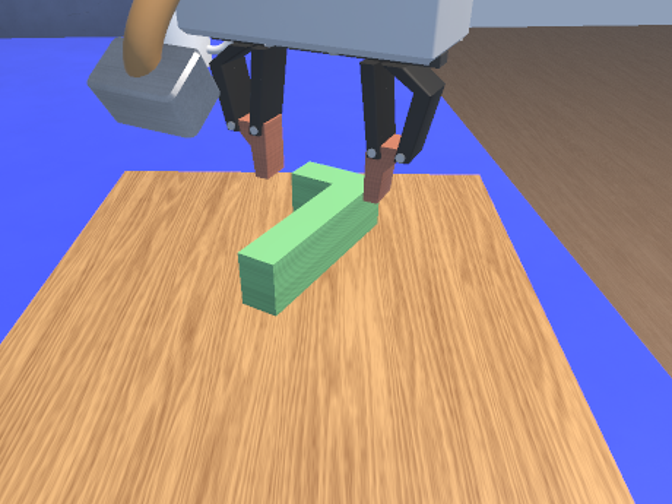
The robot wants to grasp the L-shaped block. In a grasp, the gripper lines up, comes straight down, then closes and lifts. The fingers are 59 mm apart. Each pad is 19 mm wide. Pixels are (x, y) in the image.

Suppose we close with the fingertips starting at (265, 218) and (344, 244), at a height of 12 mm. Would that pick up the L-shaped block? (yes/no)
yes
